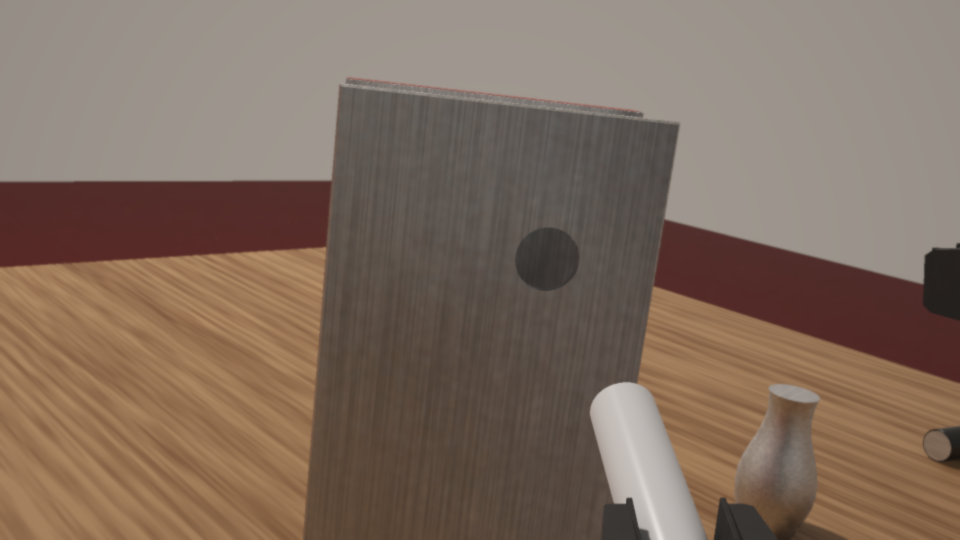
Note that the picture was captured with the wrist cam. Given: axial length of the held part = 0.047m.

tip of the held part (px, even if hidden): (621, 405)
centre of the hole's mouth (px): (547, 259)
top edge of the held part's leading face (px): (623, 384)
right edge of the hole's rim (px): (579, 258)
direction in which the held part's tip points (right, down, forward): [-0.06, -0.46, 0.89]
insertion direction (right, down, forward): [-0.10, -0.24, 0.97]
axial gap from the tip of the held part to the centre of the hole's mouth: 39.3 mm
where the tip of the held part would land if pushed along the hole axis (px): (565, 319)

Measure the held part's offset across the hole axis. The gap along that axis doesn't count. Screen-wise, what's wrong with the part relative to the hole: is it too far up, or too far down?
It's too far down on the screen.

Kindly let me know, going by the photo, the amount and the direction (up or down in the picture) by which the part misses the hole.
Down, 10.8 mm

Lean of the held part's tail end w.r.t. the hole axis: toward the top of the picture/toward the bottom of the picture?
down

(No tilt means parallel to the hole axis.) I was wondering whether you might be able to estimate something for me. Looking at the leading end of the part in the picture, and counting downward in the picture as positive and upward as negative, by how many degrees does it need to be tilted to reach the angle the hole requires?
+13.7°
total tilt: 13.8°
